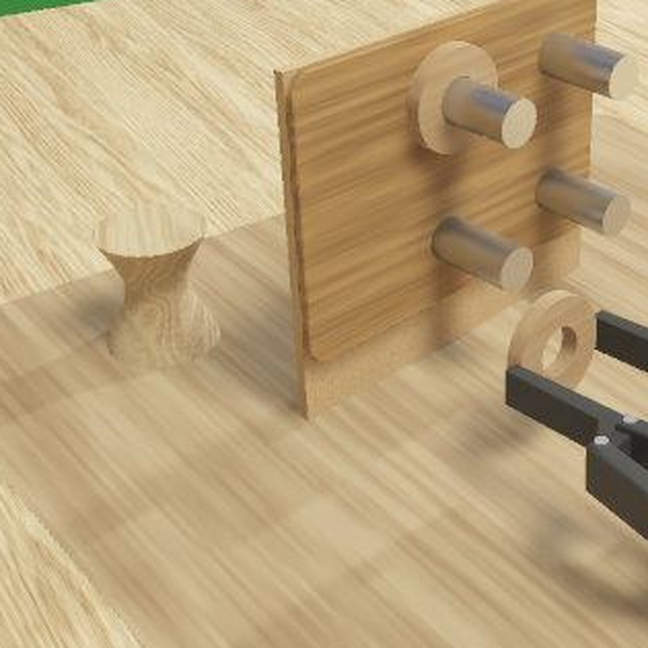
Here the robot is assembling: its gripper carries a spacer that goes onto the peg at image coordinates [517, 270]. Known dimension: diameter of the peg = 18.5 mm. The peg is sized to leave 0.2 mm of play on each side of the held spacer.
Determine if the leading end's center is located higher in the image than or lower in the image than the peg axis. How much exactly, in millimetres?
20.7 mm lower
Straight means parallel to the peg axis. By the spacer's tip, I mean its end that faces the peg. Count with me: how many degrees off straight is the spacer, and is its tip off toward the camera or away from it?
2.5 degrees, away from the camera.
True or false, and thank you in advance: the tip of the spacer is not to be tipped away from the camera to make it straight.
True
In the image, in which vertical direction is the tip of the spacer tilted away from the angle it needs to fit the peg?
Down
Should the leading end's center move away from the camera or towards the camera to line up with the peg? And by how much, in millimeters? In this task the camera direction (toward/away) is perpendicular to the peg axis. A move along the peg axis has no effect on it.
12.5 mm away
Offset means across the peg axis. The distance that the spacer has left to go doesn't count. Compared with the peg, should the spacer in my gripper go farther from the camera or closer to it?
It should go farther from the camera.
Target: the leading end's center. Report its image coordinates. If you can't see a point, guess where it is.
(545, 345)
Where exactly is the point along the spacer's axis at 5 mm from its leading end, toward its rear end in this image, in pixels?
(555, 350)
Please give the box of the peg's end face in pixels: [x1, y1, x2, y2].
[500, 247, 533, 292]
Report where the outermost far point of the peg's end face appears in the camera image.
(529, 276)
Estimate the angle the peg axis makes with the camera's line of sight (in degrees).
54.8
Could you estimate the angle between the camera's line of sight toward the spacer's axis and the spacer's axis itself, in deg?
54.7
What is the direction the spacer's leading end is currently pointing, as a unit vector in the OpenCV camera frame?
[-0.78, -0.27, 0.56]
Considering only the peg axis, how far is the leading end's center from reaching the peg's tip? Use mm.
34.6 mm
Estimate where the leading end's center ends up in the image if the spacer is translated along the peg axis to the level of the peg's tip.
(475, 311)
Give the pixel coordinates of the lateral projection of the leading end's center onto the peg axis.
(586, 302)
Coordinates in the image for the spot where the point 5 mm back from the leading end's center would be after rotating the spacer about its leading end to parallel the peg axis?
(555, 351)
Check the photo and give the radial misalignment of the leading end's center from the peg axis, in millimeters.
24.2
